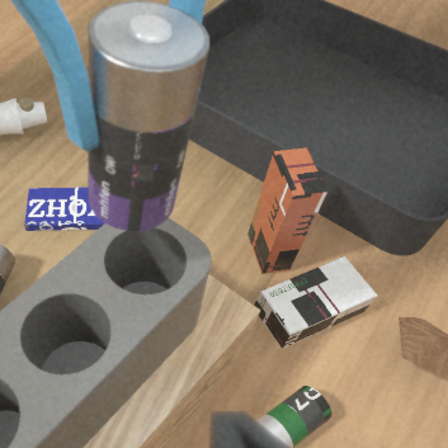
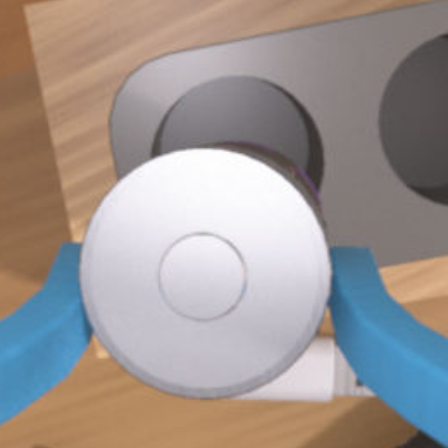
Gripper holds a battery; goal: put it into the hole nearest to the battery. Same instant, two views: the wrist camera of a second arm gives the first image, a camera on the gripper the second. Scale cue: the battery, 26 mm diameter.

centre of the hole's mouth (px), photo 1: (145, 259)
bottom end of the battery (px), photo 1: (131, 198)
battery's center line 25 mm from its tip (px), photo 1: (139, 129)
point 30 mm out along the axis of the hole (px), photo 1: (147, 196)
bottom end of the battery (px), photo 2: (234, 232)
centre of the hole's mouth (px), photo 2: (237, 163)
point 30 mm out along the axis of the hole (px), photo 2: (240, 180)
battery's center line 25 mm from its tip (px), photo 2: (221, 250)
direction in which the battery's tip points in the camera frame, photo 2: [0.10, -0.14, 0.98]
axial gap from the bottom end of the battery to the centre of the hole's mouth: 21.7 mm
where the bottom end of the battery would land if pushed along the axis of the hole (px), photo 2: (232, 215)
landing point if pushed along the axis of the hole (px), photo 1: (132, 242)
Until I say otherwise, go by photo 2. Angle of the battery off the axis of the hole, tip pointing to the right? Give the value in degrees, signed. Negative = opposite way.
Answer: 4
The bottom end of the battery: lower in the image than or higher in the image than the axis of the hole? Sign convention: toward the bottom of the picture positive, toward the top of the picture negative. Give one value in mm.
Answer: 8.2
